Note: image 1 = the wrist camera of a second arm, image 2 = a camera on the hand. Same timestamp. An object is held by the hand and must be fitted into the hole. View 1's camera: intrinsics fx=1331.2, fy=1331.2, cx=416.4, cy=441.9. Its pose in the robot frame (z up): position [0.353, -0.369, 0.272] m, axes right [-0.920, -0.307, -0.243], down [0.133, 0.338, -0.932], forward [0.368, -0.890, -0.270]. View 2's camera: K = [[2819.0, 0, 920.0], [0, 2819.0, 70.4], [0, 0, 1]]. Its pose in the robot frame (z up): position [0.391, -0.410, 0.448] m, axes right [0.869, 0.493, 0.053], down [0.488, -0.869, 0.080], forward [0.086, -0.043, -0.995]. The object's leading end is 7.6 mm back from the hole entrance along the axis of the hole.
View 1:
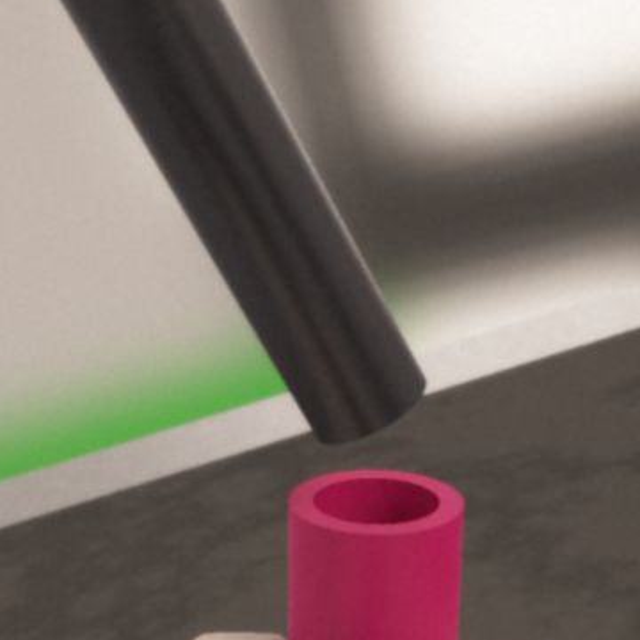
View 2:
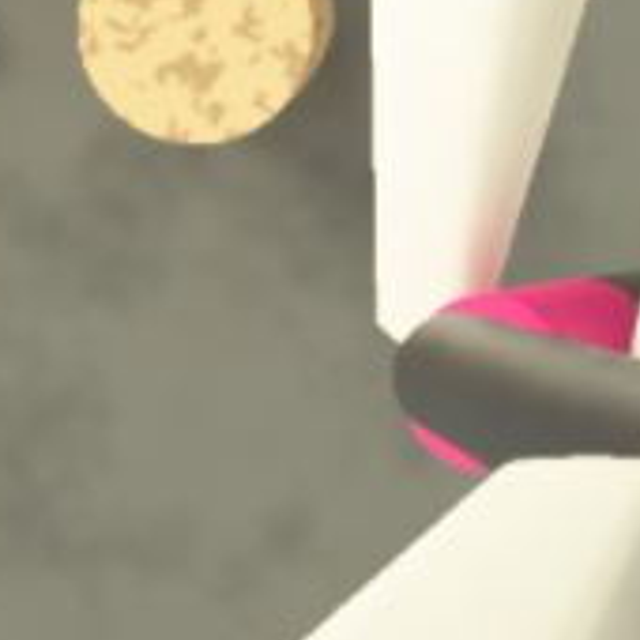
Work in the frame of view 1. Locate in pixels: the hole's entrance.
(376, 500)

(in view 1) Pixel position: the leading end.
(371, 407)

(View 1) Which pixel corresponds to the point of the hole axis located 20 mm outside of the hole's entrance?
(382, 229)

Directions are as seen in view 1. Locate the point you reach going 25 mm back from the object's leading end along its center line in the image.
(191, 86)

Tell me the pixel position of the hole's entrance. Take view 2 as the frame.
(483, 382)

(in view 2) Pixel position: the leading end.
(456, 374)

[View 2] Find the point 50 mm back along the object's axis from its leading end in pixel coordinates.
(582, 428)

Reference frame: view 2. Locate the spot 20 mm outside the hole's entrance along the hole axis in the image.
(375, 408)

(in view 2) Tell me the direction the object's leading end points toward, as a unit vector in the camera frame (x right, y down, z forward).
[-0.29, 0.04, 0.96]

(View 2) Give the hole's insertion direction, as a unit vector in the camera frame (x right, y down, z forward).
[0.21, 0.02, 0.98]

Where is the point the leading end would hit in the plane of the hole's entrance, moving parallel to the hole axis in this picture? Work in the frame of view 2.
(494, 365)

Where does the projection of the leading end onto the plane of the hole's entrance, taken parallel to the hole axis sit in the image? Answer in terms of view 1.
(368, 507)

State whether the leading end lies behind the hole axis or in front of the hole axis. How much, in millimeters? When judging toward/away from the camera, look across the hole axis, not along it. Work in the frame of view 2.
in front, 1.1 mm

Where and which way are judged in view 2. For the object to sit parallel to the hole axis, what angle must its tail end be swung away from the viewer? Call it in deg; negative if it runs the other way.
29

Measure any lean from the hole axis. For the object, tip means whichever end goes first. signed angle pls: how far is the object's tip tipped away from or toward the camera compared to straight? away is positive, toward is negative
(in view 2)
+29°

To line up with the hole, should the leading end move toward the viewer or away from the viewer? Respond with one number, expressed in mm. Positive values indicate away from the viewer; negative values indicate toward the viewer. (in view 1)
1.4

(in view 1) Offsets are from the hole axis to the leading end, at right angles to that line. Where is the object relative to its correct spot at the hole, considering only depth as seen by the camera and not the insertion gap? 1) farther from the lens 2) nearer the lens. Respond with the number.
2
